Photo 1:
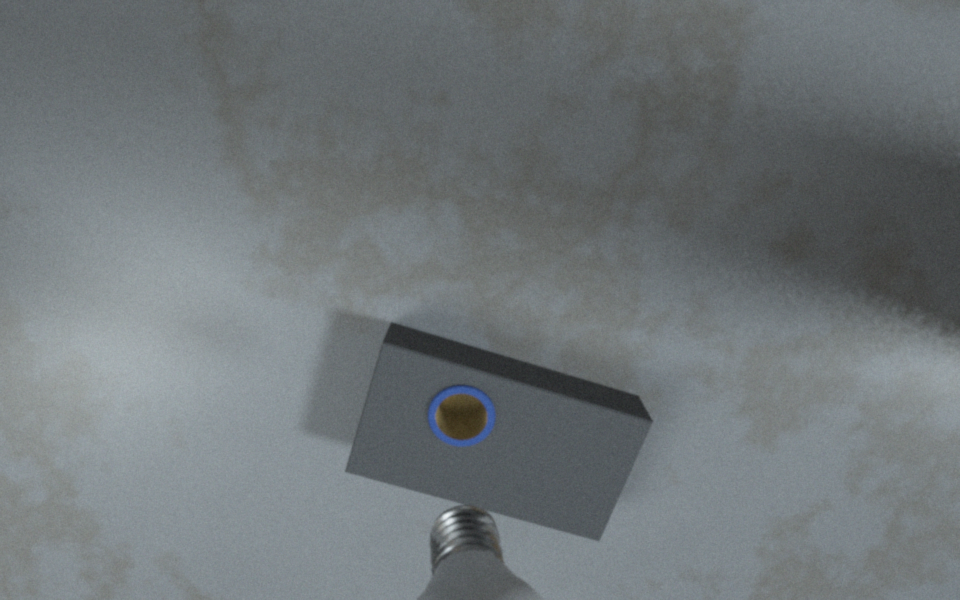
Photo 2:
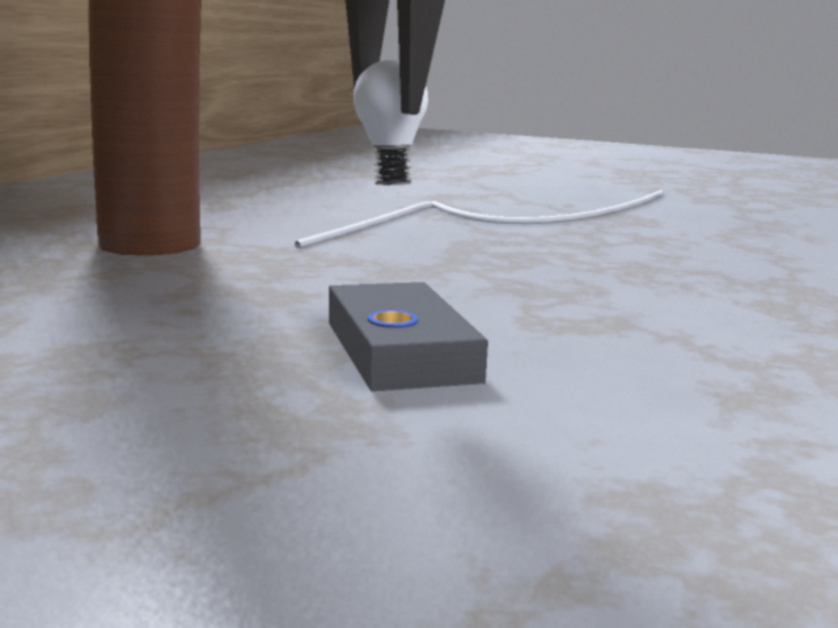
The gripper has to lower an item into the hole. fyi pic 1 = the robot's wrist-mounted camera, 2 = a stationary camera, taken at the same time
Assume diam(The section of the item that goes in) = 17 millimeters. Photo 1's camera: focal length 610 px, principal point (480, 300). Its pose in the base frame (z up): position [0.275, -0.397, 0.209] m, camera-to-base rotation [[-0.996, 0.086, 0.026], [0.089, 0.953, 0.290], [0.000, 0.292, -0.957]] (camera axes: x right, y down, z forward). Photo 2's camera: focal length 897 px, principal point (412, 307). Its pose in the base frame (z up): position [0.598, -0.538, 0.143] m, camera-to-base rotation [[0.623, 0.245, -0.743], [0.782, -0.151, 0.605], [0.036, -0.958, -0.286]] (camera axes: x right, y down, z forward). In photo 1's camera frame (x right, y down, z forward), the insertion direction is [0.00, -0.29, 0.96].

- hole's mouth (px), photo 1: (461, 417)
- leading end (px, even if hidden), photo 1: (463, 532)
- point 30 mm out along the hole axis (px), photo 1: (458, 465)
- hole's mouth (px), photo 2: (393, 317)
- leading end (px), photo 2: (393, 184)
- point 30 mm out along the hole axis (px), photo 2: (395, 252)
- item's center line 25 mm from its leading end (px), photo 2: (391, 125)
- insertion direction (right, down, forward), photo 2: [-0.04, 0.96, 0.29]
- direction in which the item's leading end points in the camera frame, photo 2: [0.03, 0.98, 0.20]
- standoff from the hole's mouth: 60.4 mm
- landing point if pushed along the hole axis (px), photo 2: (389, 316)
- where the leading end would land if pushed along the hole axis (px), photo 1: (468, 415)
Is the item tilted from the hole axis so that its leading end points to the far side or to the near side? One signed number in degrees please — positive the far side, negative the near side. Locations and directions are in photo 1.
0
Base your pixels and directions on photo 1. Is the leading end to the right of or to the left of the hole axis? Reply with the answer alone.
right
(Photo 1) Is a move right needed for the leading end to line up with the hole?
no
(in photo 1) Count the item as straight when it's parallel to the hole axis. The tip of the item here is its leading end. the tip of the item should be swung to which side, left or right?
right
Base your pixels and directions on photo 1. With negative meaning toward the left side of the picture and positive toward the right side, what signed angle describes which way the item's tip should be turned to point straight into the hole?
+6°
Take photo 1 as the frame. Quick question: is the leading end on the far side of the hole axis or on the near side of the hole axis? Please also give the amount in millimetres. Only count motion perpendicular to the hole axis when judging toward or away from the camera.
near side, 0.7 mm
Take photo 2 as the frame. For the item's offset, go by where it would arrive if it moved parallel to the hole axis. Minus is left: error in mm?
-1.7 mm
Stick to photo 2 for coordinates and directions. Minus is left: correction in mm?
1.7 mm
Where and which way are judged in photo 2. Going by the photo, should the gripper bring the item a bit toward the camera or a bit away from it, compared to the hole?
A bit toward the camera, 1.6 mm.
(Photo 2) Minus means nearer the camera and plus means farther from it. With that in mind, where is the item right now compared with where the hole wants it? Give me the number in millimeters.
+1.6 mm
